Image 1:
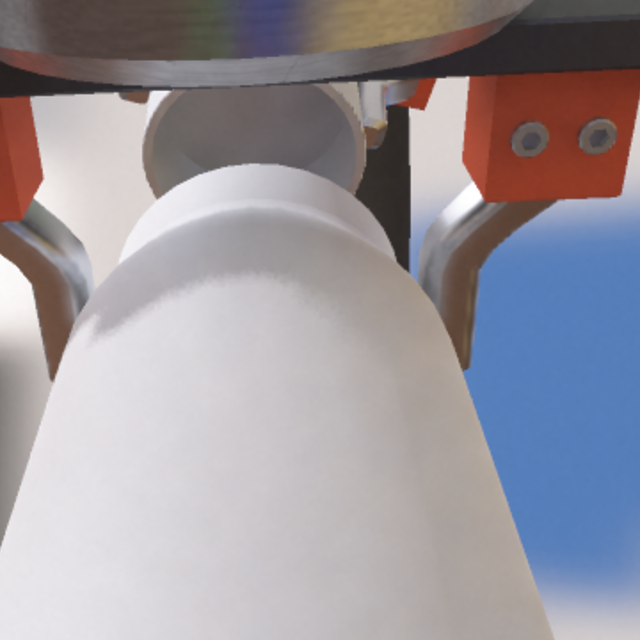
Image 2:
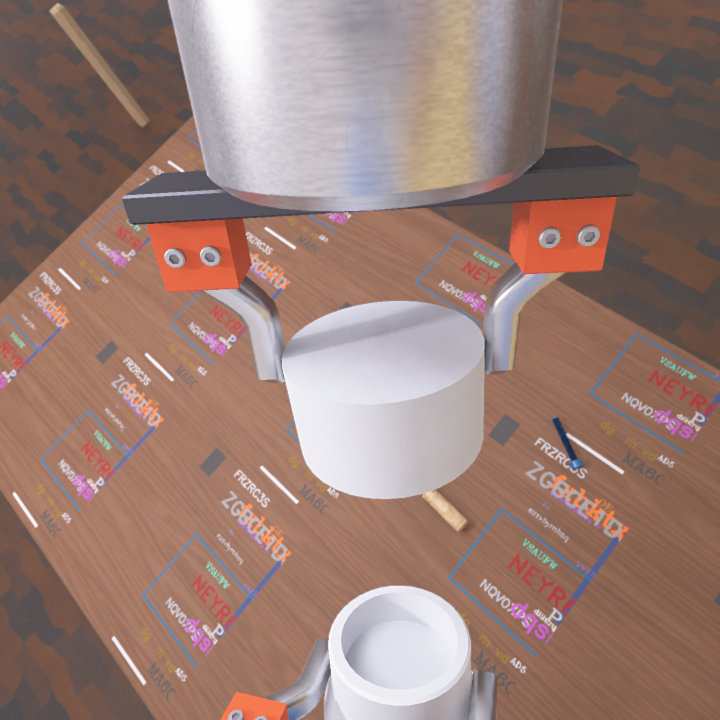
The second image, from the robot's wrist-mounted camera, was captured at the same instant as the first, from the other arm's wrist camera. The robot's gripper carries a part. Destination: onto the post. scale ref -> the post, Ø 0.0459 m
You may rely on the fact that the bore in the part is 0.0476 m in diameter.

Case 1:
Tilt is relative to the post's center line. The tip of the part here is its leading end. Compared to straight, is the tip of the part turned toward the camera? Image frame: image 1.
No
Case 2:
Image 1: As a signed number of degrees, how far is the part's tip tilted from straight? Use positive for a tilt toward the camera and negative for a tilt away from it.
-14°
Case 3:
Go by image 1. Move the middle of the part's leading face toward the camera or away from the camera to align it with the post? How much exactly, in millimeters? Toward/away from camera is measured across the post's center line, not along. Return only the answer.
toward, 4.9 mm
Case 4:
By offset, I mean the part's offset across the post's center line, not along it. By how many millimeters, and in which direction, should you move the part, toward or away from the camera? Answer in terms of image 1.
4.9 mm toward the camera
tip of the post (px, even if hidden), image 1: [257, 295]
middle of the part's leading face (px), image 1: [253, 161]
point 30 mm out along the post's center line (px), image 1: [256, 216]
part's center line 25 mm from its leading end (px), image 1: [253, 103]
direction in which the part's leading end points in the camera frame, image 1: [-0.01, 0.73, -0.68]
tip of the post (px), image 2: [398, 635]
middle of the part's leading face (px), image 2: [391, 431]
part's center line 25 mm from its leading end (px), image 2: [382, 357]
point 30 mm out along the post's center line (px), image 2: [395, 559]
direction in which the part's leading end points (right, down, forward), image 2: [0.11, 0.85, 0.52]
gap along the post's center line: 70.6 mm
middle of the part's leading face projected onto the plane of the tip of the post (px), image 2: [399, 623]
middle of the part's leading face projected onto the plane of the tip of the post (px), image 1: [254, 320]
